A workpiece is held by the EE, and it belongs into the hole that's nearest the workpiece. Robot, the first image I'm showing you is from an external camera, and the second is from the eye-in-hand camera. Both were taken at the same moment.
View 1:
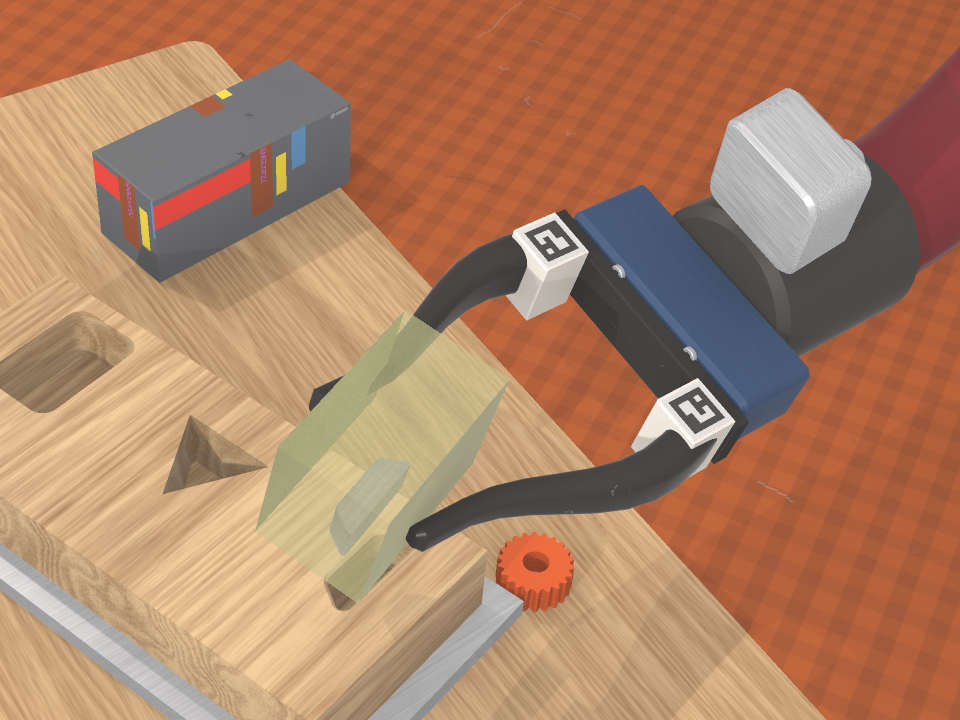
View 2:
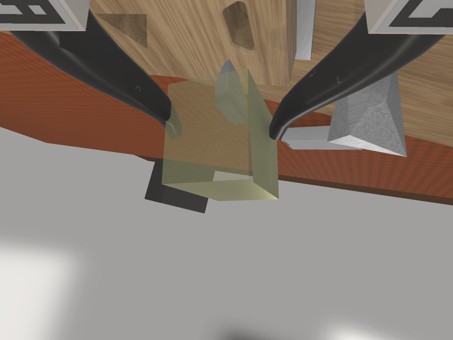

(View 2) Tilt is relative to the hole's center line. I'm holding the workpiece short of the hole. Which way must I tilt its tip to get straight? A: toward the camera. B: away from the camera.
A

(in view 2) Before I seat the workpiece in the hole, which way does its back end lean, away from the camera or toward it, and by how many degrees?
Toward the camera, by 4 degrees.

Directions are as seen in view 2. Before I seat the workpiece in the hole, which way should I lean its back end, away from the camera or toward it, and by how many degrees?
Away from the camera, by 4 degrees.

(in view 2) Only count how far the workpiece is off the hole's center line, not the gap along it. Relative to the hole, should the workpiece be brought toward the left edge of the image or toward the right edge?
It should be brought toward the left edge.

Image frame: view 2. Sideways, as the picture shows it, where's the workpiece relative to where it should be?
Too far right

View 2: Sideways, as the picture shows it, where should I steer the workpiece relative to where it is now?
Further left

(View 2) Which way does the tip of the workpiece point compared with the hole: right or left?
Left

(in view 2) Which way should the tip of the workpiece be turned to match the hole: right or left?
Right

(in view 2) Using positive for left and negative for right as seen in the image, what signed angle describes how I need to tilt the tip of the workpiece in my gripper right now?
-12°

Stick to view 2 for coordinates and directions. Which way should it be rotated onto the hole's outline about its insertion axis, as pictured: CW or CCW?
CW

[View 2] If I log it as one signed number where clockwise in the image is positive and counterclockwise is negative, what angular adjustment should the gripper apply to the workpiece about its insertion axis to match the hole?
7°

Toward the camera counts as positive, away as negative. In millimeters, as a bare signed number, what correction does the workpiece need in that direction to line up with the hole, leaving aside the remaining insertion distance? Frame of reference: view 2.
5

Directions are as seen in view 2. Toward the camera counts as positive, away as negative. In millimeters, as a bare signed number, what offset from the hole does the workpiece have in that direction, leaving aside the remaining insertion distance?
-5
